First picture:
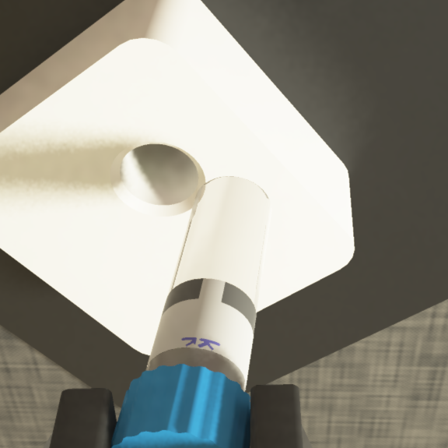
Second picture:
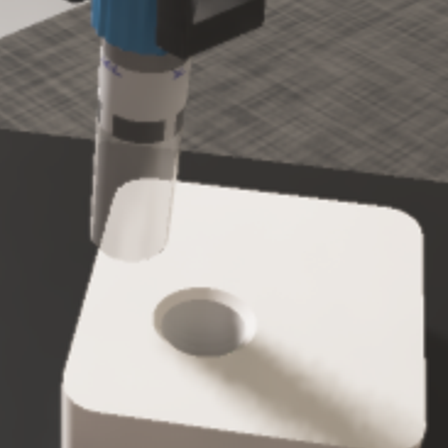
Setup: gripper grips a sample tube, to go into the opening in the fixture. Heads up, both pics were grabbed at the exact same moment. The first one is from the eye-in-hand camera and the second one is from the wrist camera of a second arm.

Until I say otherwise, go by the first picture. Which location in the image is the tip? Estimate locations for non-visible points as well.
(233, 204)
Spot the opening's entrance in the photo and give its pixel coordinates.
(158, 180)
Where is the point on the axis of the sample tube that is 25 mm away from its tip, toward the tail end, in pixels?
(214, 292)
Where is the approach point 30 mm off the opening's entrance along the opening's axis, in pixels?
(134, 278)
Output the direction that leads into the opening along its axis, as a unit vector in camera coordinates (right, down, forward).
[0.00, -0.61, 0.80]
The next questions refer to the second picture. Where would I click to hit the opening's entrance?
(204, 321)
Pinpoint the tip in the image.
(129, 237)
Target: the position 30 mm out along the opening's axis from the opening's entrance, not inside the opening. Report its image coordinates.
(217, 201)
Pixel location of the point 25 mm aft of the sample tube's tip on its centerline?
(138, 136)
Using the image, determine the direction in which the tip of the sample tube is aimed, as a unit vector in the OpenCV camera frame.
[-0.06, 0.66, 0.75]
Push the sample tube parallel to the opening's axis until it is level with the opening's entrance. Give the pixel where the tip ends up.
(126, 287)
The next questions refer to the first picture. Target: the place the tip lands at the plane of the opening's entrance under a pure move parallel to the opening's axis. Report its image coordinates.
(238, 164)
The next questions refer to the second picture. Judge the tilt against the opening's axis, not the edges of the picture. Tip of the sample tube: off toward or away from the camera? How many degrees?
Away, 3°
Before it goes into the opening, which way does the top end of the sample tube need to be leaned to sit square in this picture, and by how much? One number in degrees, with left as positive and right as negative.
2°
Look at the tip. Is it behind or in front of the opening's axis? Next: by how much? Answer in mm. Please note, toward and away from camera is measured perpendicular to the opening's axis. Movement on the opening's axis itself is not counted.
8.5 mm behind
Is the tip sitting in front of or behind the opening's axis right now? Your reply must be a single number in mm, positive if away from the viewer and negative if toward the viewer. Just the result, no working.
8.5
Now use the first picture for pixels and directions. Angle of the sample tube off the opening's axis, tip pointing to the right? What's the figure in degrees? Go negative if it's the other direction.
4
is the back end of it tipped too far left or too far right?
left
